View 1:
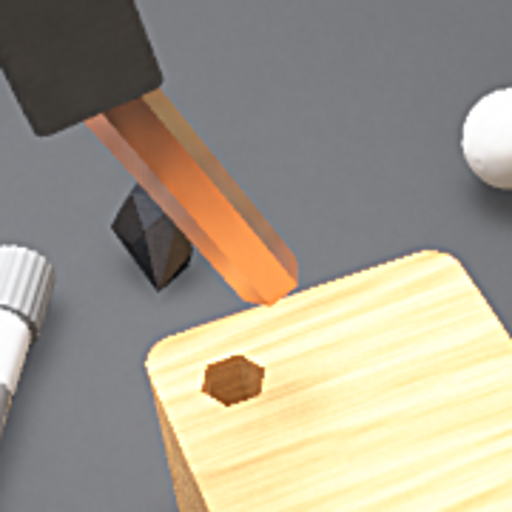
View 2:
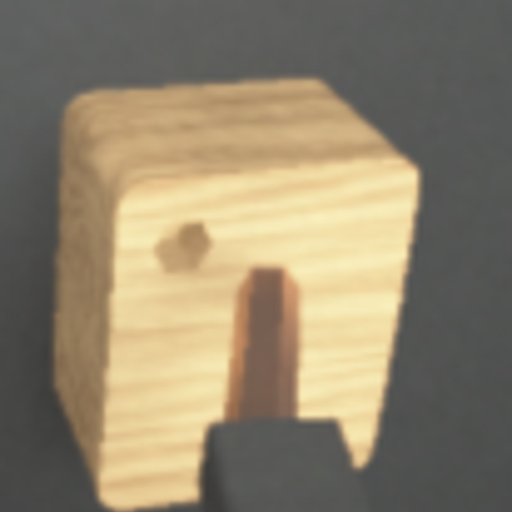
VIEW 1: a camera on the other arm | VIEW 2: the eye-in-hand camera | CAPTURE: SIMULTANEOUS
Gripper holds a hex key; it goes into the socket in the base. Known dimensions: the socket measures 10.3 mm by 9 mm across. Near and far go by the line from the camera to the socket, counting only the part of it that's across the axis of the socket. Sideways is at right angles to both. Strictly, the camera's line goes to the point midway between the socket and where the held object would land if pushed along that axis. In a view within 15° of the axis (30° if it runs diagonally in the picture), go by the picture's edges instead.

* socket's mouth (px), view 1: [233, 379]
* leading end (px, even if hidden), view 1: [272, 281]
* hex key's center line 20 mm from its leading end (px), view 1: [205, 202]
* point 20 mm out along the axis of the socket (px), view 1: [219, 287]
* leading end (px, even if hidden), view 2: [269, 287]
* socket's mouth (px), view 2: [182, 246]
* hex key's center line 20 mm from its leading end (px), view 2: [264, 360]
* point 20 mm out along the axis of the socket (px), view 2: [225, 311]
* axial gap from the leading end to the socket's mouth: 17 mm
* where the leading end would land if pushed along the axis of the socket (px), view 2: [231, 235]
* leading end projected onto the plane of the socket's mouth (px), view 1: [280, 357]
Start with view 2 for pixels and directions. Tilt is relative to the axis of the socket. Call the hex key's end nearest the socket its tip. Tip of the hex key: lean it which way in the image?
Left
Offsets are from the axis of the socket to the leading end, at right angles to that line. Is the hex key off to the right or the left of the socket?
It's off to the right.
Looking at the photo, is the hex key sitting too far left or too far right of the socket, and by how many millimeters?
Too far right, 7 mm
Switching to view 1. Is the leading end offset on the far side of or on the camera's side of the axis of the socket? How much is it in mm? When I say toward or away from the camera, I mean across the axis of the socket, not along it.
3 mm to the far side
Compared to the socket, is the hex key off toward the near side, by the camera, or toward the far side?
Toward the far side, 3 mm.
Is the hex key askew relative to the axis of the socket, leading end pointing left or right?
right
